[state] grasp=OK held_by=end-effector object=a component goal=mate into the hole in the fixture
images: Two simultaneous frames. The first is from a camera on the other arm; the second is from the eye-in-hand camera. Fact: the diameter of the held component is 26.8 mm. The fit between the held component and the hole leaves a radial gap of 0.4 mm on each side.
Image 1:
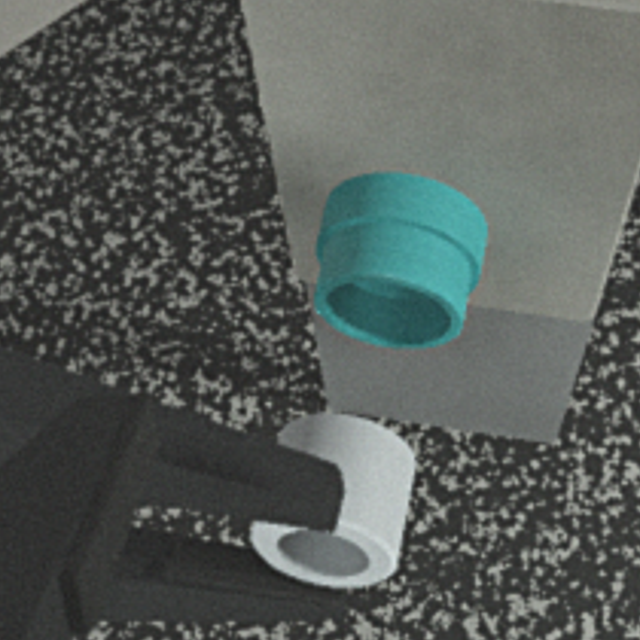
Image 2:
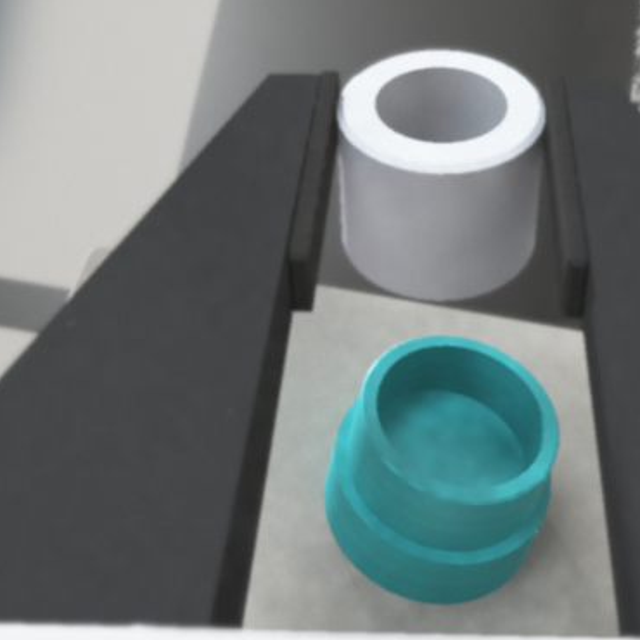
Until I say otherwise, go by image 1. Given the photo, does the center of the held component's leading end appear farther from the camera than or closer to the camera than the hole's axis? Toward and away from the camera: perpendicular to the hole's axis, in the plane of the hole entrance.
closer

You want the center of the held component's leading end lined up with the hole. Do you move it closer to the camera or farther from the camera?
farther

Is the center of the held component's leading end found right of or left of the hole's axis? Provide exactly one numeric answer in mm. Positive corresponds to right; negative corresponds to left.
-2.6

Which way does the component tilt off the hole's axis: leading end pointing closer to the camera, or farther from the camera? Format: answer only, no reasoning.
farther

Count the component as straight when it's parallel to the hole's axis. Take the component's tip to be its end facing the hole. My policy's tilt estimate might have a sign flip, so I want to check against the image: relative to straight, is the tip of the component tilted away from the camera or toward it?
The tip is tilted away from the camera.

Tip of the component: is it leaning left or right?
Right.

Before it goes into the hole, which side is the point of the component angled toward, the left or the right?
It's angled toward the right.
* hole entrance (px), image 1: [387, 314]
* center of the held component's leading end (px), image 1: [346, 454]
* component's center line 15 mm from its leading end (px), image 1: [330, 521]
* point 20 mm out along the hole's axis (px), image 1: [371, 398]
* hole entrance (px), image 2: [461, 412]
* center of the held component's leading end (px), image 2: [438, 231]
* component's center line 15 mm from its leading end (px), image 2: [440, 145]
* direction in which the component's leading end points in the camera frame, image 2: [-0.01, 0.83, 0.55]
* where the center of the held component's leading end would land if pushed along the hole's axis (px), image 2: [388, 405]
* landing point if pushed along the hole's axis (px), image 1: [380, 286]
